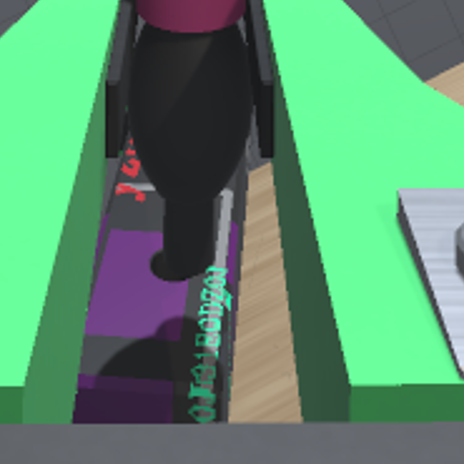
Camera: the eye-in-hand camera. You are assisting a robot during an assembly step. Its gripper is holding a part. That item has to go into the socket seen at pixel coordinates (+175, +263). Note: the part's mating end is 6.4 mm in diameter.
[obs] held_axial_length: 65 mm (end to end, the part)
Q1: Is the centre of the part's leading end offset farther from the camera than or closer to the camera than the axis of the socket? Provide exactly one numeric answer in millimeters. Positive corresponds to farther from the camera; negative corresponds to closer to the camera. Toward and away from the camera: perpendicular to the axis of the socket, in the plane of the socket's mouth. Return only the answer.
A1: -9.4
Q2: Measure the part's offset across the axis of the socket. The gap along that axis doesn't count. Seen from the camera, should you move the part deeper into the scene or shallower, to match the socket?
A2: Deeper
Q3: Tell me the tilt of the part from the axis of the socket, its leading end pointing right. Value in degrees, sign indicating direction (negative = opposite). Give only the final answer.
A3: 0
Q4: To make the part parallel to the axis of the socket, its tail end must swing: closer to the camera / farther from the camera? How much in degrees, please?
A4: 0 deg
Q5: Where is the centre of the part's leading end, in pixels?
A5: (188, 259)
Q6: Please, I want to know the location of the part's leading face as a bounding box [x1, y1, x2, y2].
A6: [163, 242, 213, 277]
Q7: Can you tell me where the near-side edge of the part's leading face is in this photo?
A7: (188, 277)
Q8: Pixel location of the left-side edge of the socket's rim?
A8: (150, 263)
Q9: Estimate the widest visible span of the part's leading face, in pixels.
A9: 51 px
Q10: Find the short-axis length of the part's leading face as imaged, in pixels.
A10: 35 px
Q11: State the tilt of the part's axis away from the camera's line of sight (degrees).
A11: 54 deg
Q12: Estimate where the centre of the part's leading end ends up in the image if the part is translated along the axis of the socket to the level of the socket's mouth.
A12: (188, 314)
